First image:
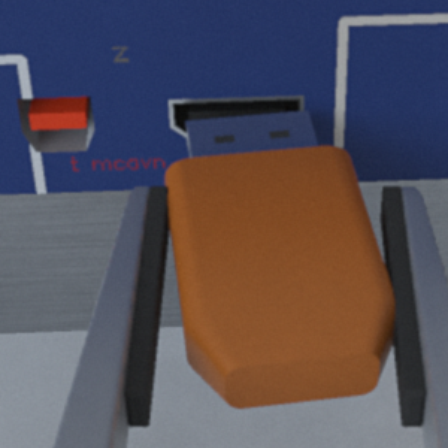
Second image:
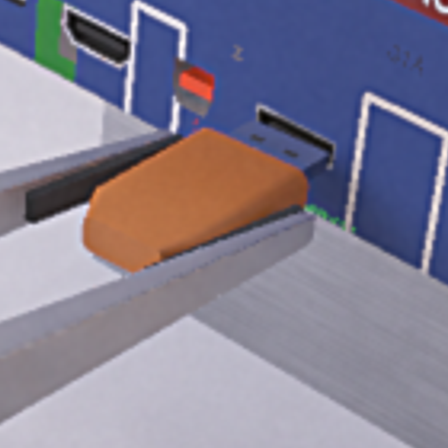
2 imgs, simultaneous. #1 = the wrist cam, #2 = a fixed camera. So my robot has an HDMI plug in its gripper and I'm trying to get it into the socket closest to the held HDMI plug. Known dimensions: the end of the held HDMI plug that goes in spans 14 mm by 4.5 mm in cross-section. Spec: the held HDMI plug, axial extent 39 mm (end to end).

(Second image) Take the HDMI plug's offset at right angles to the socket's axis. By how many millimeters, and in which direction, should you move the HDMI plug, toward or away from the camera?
0.7 mm away from the camera
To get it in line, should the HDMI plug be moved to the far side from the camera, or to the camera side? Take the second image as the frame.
To the far side from the camera, 0.7 mm.
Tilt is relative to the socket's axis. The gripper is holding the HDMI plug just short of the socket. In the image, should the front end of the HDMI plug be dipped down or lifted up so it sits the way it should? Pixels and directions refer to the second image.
down
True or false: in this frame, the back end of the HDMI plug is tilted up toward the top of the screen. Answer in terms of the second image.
False
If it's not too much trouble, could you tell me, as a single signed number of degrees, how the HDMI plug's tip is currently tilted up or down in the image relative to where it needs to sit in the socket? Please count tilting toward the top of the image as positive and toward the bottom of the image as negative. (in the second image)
+4°
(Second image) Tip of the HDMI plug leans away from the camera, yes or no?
Yes
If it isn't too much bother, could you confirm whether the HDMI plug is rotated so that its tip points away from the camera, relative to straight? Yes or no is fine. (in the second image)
Yes
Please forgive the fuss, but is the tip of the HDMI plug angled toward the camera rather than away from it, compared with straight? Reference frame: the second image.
No
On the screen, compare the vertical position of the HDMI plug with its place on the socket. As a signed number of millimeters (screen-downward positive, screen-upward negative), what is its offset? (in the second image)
+0.8 mm
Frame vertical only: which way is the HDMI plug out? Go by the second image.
Toward the bottom
